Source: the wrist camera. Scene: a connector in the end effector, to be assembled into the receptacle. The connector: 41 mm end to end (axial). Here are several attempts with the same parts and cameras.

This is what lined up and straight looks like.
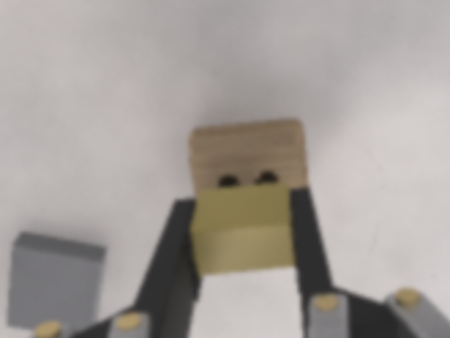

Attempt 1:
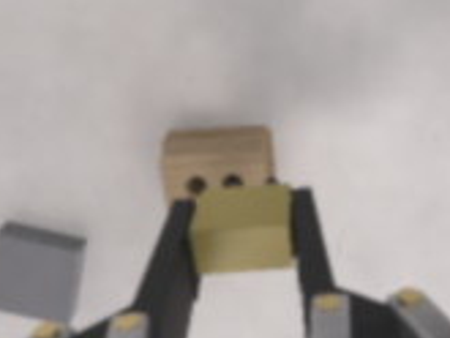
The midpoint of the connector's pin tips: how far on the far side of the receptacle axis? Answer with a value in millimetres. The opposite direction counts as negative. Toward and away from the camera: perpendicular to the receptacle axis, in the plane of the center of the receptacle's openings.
-9.1
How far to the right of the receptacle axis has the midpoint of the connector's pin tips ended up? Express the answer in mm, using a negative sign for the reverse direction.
11.8
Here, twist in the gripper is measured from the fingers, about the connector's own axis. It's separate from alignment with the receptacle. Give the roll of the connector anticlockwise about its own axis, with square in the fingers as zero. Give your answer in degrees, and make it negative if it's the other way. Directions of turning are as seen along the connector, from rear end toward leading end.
0.0
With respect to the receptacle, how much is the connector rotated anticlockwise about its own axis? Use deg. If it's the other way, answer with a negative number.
1.4
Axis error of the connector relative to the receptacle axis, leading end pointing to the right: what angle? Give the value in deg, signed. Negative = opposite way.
-0.1
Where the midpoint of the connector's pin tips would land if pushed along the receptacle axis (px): (255, 169)
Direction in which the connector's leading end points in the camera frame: [-0.01, -0.44, 0.90]

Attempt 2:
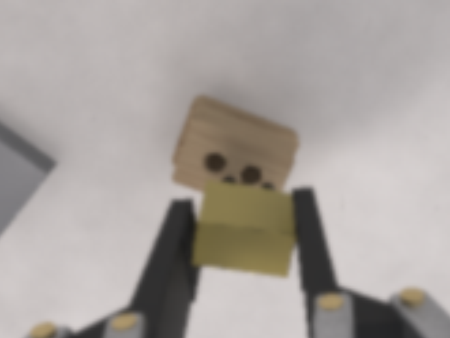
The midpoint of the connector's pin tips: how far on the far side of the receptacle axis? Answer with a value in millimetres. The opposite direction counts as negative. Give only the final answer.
2.2
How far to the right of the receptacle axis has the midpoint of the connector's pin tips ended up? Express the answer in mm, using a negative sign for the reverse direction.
5.2
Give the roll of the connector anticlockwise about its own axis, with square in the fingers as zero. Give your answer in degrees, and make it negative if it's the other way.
-15.7
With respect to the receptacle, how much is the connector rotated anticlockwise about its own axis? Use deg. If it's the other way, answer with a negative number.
12.0
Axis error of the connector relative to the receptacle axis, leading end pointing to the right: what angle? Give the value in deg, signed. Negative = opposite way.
0.0
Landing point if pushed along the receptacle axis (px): (248, 178)
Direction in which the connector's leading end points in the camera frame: [-0.05, -0.43, 0.90]

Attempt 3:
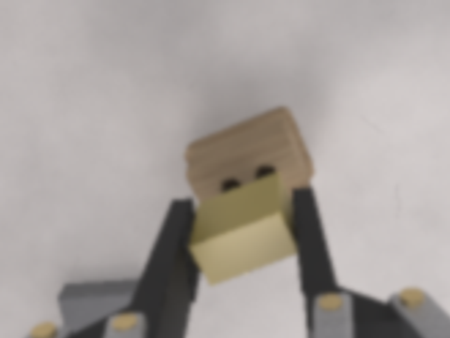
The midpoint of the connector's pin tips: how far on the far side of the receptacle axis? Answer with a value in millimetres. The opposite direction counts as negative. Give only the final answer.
0.1
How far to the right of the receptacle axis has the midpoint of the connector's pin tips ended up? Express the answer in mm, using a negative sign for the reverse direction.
0.0
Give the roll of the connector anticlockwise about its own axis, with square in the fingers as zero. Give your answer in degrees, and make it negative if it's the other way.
17.1
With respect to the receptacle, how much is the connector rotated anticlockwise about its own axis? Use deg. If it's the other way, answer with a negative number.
0.0
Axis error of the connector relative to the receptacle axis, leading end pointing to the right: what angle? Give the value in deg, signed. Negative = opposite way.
0.0
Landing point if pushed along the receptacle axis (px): (248, 183)
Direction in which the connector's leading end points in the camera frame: [-0.05, -0.43, 0.90]

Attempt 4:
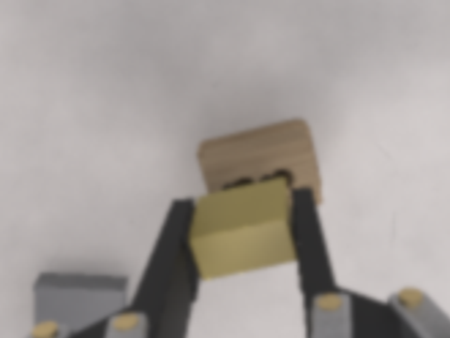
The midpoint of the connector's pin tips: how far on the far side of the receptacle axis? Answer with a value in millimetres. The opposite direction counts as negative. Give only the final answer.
-0.7
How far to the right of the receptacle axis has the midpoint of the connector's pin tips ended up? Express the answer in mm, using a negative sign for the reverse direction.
-4.7
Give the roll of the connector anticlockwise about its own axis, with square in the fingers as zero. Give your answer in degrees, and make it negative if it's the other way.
7.6
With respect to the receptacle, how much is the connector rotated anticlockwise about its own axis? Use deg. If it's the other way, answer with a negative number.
0.4
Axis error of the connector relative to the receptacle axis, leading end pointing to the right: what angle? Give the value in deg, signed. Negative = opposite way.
4.6
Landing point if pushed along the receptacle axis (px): (248, 185)
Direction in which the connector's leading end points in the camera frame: [-0.05, -0.43, 0.90]

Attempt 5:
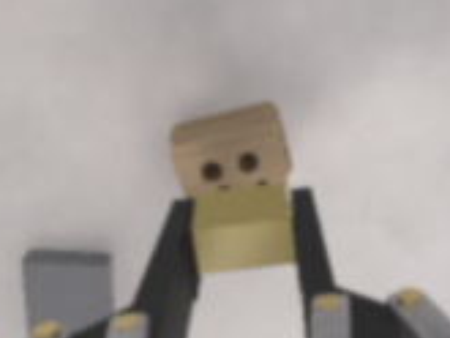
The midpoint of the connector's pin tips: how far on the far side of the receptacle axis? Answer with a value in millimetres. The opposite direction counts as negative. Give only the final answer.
2.6
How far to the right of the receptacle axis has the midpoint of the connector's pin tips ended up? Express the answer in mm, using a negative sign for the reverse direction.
5.1
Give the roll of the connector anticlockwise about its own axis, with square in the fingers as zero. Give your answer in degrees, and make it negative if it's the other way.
0.0
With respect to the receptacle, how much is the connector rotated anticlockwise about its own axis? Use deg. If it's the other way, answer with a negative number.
-8.8
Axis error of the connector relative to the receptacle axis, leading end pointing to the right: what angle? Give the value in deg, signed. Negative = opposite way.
-2.1
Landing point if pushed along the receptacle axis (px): (244, 177)
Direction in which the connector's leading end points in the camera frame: [-0.10, -0.38, 0.92]
